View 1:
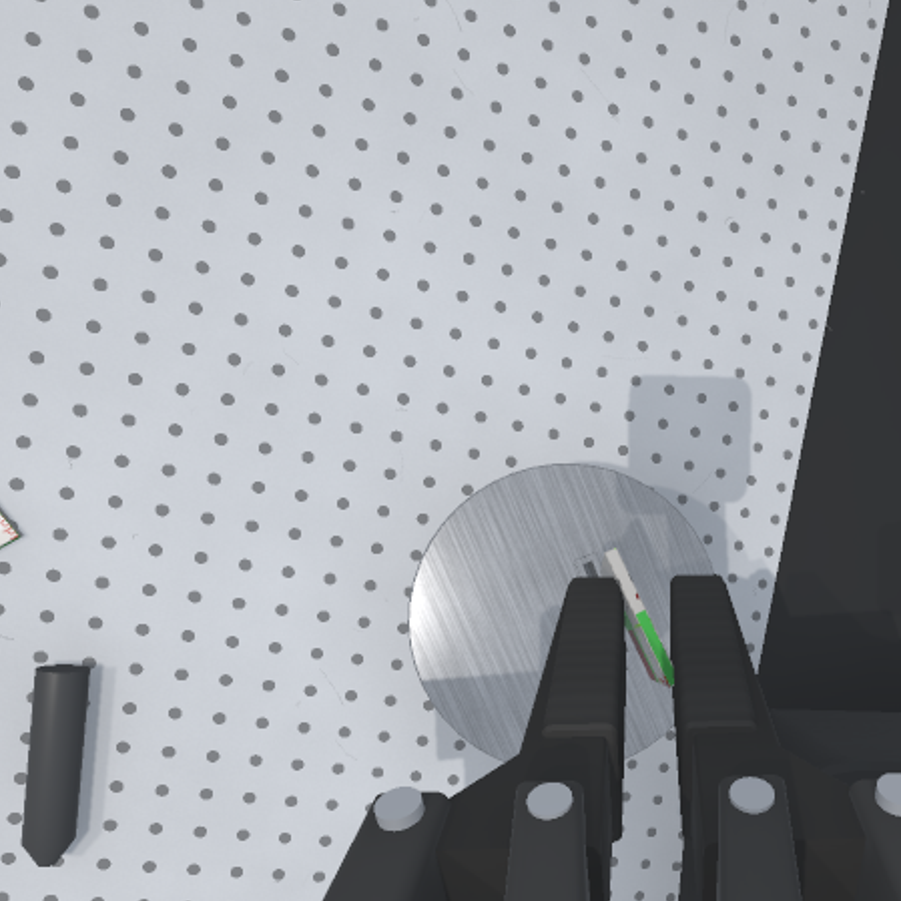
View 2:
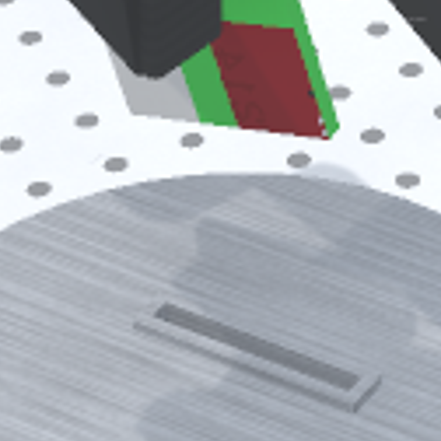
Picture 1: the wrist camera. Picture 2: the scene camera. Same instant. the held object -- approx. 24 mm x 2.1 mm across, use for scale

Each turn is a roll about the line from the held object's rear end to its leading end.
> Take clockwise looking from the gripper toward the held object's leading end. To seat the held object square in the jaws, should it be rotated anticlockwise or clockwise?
clockwise
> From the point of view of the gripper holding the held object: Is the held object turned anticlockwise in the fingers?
yes
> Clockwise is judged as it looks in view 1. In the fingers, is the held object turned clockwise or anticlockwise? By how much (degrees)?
24.5 degrees anticlockwise
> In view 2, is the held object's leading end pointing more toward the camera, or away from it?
away
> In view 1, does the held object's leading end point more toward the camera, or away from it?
away
